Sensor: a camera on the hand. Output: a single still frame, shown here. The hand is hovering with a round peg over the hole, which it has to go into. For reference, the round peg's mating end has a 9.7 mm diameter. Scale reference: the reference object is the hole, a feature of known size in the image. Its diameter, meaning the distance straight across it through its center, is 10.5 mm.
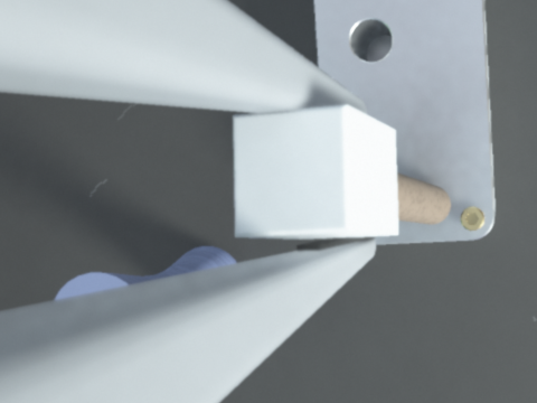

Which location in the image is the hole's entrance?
x=371, y=40
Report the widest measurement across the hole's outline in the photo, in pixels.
43
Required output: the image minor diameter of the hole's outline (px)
42
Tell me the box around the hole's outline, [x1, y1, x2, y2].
[350, 19, 392, 61]
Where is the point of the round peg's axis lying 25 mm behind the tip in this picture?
x=400, y=197
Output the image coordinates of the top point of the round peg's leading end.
x=432, y=185
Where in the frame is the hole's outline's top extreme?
x=370, y=18
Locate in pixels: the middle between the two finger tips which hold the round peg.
x=362, y=179
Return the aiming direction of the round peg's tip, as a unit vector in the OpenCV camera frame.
[0.23, 0.05, 0.97]
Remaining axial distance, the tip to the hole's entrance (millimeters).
Hard to tell from nearly end-on: roughly 0 to 18 mm. A side view would help.
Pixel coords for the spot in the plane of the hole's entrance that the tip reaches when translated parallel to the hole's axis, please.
x=432, y=204
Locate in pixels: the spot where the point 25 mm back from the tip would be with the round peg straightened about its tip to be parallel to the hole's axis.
x=420, y=210
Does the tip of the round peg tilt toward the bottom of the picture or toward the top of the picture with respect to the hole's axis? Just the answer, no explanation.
down
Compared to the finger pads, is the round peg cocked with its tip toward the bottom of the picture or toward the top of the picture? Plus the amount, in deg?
7° down
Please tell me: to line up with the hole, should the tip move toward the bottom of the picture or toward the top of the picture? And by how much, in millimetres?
41 mm up
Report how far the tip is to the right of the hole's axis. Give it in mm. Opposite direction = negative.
15
